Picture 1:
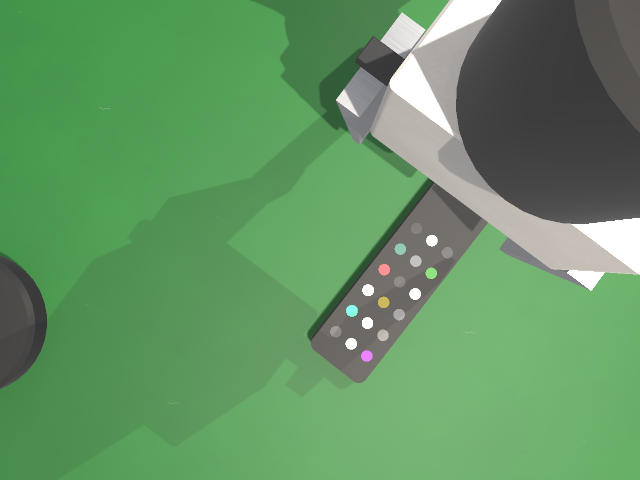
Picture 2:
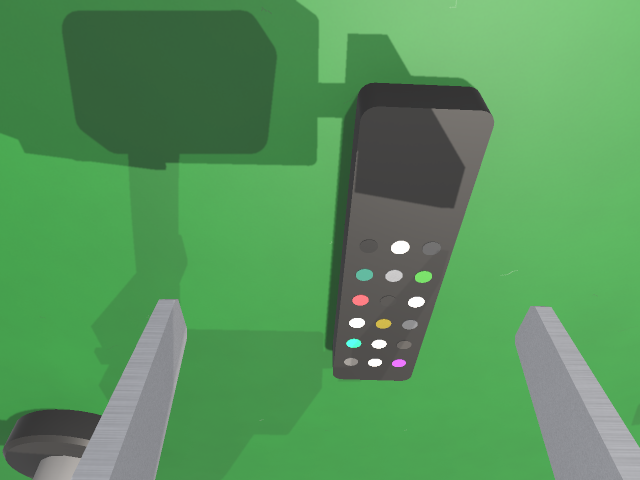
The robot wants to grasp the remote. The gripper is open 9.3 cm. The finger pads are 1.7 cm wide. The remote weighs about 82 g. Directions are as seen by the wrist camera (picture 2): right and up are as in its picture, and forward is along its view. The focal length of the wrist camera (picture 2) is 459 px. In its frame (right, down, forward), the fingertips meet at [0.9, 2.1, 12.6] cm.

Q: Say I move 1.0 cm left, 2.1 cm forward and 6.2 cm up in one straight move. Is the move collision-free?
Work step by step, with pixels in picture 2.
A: Path of the gripper's tip: [353, 317] to [318, 112]
Height above the table: 6.6 cm to 0.8 cm
After 5.7 cm, a finger hits the remote at [487, 121].
Answer: No.

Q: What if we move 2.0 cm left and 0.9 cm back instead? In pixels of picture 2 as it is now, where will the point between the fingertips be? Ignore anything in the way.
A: [276, 323]

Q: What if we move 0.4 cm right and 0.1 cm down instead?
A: [367, 322]

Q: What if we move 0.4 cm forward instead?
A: [351, 315]

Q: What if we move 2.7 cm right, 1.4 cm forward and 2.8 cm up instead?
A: [437, 216]
